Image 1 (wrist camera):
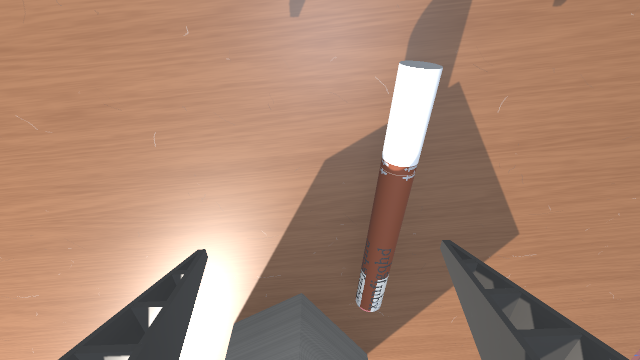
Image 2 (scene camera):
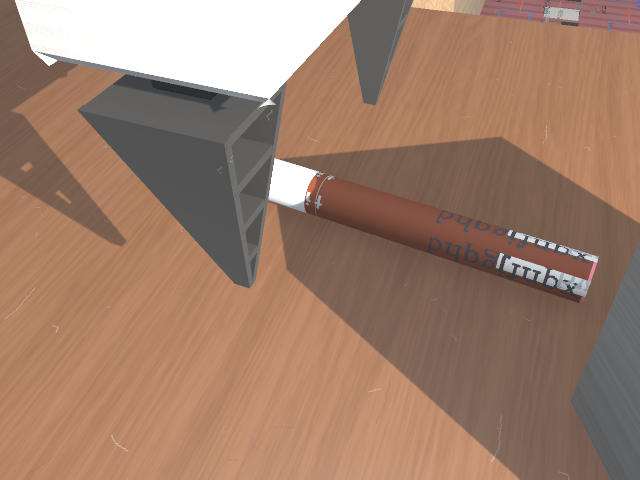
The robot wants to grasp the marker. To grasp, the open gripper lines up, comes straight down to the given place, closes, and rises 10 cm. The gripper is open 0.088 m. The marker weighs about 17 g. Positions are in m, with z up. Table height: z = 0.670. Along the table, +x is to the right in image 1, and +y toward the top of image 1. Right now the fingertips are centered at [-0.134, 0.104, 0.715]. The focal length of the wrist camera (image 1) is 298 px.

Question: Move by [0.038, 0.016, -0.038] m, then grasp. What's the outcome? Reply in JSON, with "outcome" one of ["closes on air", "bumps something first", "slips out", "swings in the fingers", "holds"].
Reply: {"outcome": "holds"}

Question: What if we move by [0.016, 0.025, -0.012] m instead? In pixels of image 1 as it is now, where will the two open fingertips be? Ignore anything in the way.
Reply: [248, 179] and [486, 169]

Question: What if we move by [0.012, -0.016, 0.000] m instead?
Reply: [243, 282] and [460, 274]

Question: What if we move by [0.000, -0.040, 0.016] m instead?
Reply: [214, 354] and [434, 346]

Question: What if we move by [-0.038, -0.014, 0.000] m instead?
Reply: [118, 280] and [338, 272]

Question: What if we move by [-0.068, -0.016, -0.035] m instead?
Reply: [97, 226] and [273, 220]

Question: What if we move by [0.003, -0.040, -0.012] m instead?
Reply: [236, 294] and [420, 288]

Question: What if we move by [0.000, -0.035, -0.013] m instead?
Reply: [230, 286] and [414, 279]
